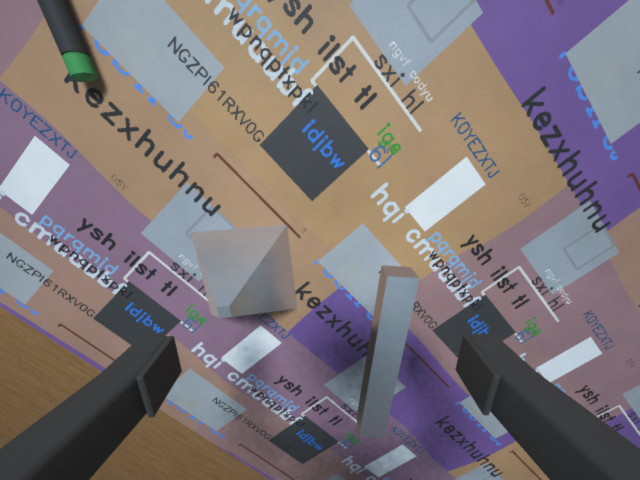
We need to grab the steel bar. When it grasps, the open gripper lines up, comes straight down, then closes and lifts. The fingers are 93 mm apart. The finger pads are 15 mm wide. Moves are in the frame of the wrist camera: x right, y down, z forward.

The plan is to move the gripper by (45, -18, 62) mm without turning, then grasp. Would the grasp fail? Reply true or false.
false

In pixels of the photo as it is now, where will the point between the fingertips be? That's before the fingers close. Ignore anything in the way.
(398, 273)

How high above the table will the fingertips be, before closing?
6 mm
